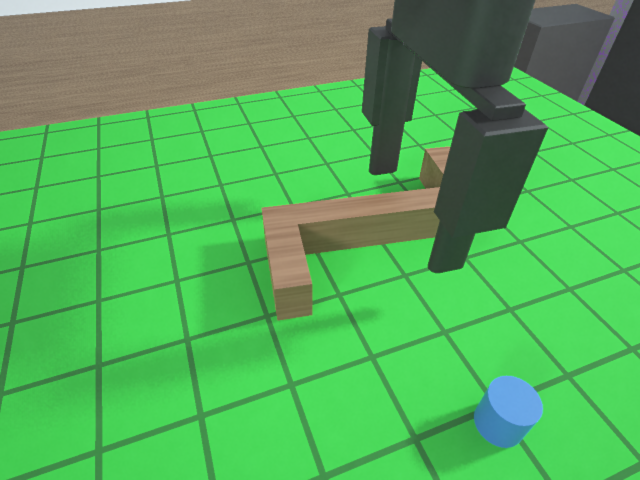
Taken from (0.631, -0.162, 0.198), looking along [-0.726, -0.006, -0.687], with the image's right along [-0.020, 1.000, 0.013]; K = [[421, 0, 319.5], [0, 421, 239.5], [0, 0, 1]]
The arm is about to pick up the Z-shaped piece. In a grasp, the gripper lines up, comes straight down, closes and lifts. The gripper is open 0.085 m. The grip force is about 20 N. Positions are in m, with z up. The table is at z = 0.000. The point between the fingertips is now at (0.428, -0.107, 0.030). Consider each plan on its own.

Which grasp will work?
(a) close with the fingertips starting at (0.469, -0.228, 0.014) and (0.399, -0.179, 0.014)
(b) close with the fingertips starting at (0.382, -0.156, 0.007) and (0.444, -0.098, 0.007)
(b)
